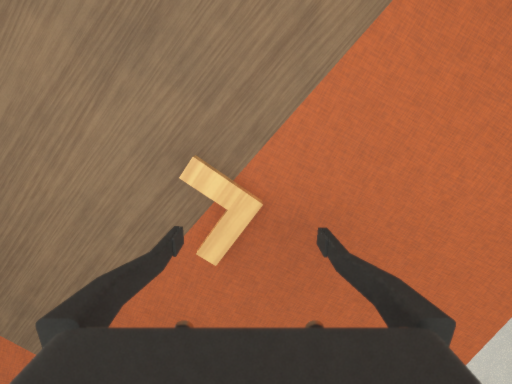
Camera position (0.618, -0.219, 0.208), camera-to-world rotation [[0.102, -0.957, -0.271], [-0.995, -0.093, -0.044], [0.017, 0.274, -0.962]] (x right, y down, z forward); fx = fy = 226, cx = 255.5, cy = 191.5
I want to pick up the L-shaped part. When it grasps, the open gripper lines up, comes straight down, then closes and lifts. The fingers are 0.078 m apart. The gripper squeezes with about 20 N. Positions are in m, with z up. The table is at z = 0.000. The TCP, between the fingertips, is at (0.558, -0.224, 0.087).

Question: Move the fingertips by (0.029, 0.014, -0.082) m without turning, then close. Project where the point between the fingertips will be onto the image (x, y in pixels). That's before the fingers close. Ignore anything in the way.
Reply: (238, 163)

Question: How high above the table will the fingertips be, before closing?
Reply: 0.005 m

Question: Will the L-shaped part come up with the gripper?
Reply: No
